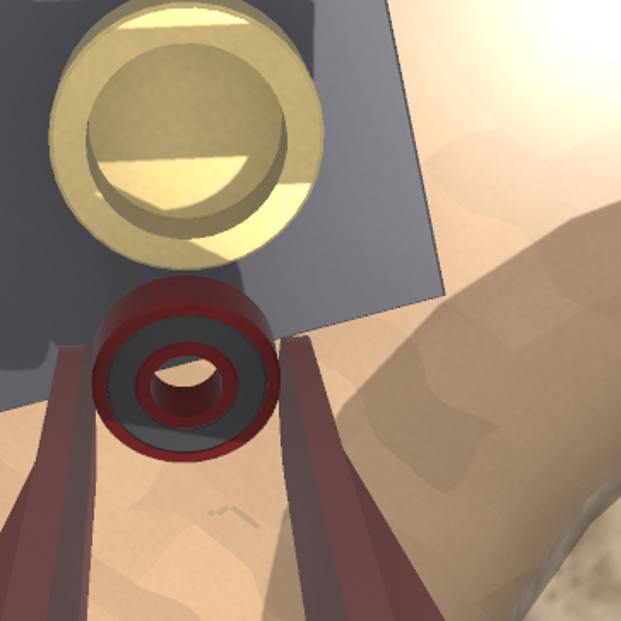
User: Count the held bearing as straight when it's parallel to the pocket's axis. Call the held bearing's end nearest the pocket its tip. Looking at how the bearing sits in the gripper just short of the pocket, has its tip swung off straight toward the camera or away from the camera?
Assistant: Its tip has swung 2.7° toward the camera.
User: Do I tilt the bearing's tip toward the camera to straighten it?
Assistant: No.
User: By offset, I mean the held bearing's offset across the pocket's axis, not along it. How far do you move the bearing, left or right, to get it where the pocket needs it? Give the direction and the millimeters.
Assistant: 1 mm right
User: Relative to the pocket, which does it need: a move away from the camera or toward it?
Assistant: toward
